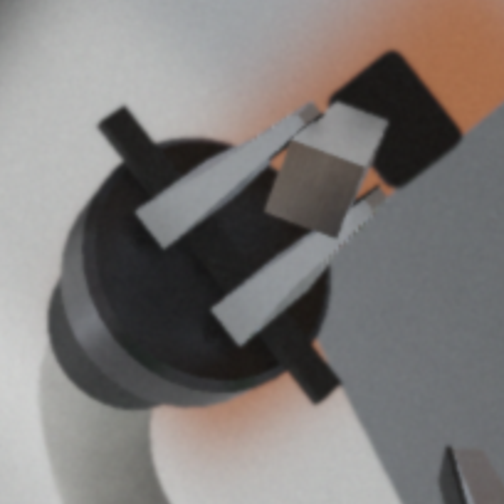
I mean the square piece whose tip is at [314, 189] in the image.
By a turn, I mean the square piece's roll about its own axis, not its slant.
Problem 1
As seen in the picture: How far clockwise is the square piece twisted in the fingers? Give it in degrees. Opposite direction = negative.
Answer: -30.8
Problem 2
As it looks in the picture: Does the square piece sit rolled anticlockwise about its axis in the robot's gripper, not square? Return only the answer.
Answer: Yes
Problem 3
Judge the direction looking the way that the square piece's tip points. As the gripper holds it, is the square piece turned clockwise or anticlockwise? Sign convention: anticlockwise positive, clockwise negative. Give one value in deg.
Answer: -30.8
